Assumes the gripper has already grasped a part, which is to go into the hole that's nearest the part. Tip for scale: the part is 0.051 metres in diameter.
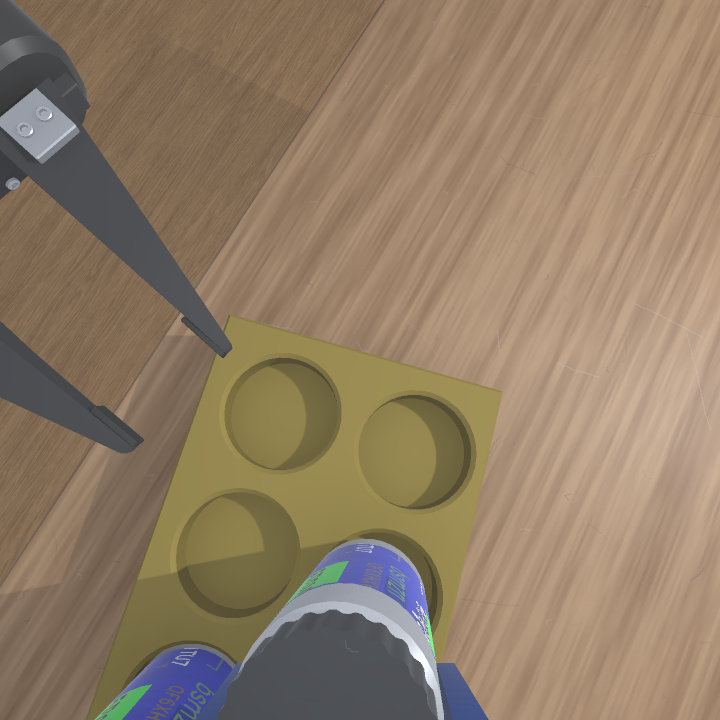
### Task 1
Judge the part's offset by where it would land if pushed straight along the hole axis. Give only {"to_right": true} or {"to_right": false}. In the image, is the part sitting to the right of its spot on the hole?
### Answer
{"to_right": false}
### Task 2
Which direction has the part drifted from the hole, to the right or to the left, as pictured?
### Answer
It has drifted to the left.
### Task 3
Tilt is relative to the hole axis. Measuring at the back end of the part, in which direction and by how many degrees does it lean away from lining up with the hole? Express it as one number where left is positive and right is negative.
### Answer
+7°
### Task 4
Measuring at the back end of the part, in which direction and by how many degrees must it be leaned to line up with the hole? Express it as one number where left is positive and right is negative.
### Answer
-7°
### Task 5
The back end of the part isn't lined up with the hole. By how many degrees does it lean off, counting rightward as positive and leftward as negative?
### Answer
-7°
